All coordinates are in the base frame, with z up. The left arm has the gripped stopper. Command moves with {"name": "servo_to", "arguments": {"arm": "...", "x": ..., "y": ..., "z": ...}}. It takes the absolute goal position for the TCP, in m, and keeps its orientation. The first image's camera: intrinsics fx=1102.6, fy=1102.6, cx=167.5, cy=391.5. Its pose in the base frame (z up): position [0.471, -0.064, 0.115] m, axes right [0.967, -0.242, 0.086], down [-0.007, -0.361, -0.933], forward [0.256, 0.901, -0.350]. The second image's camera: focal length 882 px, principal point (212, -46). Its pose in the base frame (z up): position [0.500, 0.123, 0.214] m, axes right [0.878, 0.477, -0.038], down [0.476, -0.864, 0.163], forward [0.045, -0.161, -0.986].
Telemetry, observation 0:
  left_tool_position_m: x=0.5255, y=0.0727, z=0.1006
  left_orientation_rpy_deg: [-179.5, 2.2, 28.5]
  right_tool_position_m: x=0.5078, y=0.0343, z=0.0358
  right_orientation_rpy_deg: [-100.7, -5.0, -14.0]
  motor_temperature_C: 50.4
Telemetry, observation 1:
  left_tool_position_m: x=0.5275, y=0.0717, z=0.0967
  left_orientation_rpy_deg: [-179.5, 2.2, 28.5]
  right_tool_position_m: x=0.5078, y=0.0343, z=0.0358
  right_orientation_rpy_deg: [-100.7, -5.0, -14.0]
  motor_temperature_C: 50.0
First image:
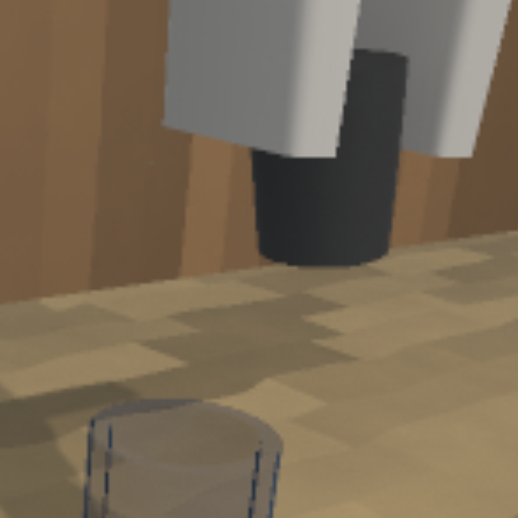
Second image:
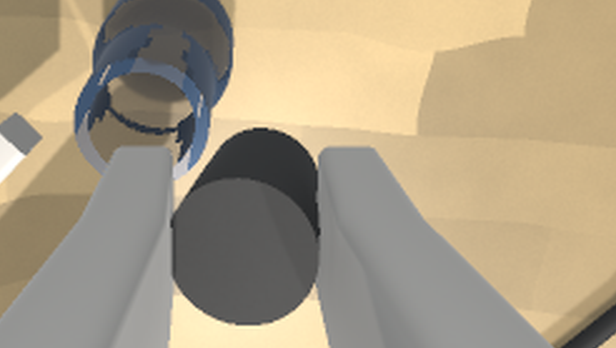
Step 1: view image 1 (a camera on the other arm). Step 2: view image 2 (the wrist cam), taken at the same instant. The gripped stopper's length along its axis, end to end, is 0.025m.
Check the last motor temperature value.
50.0 C
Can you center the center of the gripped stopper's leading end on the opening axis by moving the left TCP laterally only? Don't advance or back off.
{"name": "servo_to", "arguments": {"arm": "left", "x": 0.5077, "y": 0.0619, "z": 0.0967}}
